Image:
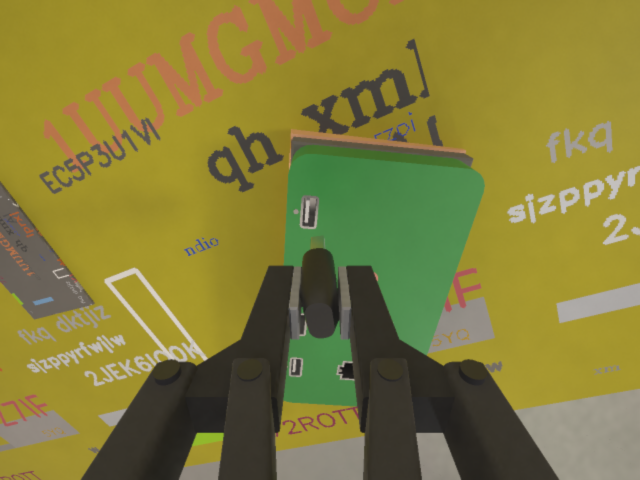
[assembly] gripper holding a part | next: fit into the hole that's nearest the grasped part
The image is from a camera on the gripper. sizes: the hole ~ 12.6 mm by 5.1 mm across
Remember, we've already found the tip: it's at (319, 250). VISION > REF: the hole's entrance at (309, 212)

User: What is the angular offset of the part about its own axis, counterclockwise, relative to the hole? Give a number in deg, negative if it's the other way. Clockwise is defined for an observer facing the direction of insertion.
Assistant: 13

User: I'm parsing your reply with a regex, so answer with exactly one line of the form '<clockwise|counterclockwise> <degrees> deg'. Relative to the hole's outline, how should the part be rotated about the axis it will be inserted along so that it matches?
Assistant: clockwise 13 deg

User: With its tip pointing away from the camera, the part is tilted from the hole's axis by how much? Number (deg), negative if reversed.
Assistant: -1

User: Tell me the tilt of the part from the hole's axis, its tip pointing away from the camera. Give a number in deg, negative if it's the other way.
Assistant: -1

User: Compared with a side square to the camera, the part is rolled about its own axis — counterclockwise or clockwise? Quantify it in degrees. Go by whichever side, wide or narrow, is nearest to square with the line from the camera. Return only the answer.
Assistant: Counterclockwise, 8 deg

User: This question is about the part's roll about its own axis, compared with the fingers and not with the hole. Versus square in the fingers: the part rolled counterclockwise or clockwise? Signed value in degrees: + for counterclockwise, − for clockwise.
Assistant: 8

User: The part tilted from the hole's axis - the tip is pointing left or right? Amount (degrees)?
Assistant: 0 deg

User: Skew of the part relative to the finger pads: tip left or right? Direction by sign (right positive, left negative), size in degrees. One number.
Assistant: 0

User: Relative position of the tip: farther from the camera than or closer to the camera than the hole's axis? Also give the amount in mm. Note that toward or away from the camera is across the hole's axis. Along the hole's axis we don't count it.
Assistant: Farther, 5 mm

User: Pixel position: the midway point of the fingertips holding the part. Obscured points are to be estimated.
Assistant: (320, 280)

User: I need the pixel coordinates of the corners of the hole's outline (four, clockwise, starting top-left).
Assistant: (304, 197), (316, 198), (314, 227), (301, 226)

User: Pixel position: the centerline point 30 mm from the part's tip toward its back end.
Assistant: (320, 307)

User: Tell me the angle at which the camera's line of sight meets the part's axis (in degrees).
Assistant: 30 deg

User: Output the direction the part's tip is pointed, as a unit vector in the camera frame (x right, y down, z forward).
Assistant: [0.00, -0.48, 0.88]

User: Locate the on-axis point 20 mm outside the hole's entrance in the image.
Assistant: (307, 235)

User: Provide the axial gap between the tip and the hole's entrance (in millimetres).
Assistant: 23 mm

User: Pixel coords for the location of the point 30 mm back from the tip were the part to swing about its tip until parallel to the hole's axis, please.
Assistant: (319, 306)

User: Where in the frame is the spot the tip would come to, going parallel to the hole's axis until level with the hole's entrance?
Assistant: (319, 223)
